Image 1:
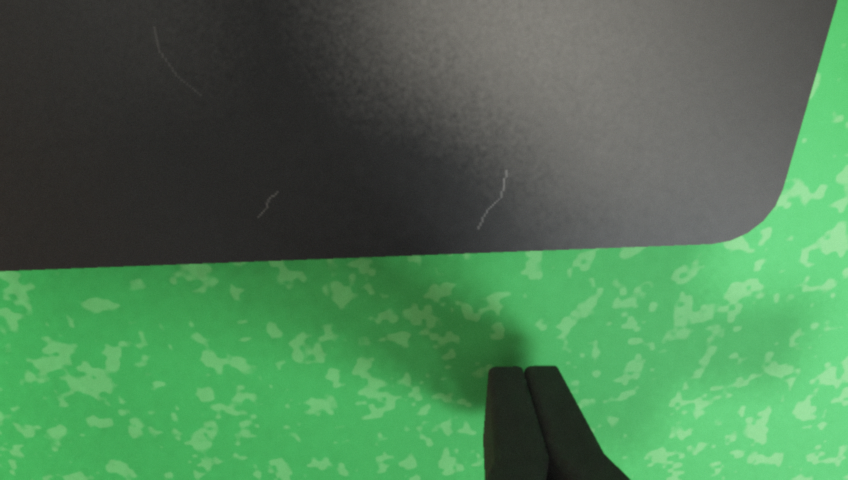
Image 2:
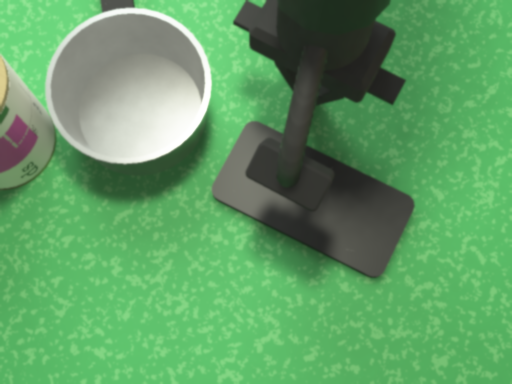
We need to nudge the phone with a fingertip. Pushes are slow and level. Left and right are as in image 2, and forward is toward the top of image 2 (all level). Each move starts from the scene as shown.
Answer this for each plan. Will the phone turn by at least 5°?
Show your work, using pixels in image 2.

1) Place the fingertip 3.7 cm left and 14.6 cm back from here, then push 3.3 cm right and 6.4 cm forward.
Center of mass: (312, 198)
Path: (260, 298) to (306, 208)
The line of the push goes through the center of mass.
That leaves almost no lever to turn it.
Answer: No

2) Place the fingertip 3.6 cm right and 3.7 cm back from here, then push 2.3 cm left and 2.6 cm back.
Center of mass: (312, 198)
Path: (358, 149) to (328, 183)
Looking along the push, its line passes 0.2 cm left of the center of mass.
That leaves almost no lever to turn it.
Answer: No
